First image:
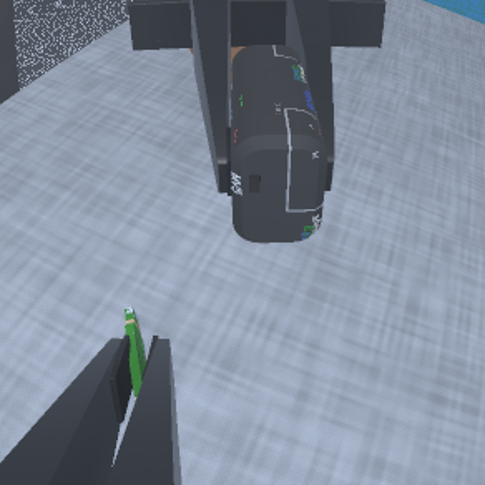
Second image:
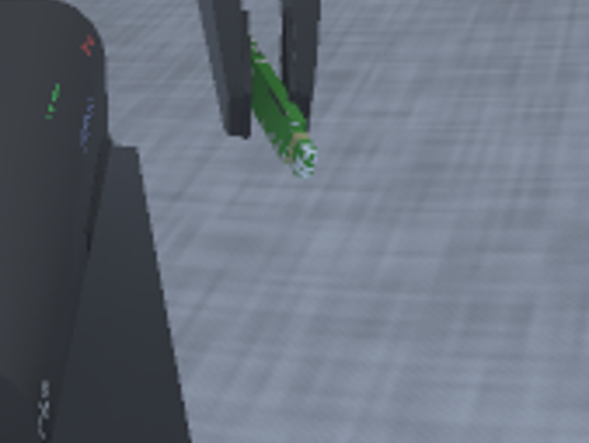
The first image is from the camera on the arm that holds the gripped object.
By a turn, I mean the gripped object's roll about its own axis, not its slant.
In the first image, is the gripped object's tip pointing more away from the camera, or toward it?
away

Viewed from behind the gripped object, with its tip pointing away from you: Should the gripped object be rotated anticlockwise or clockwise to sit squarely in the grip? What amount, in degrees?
clockwise, 10.0°

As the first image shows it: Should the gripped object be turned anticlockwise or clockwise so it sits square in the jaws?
clockwise
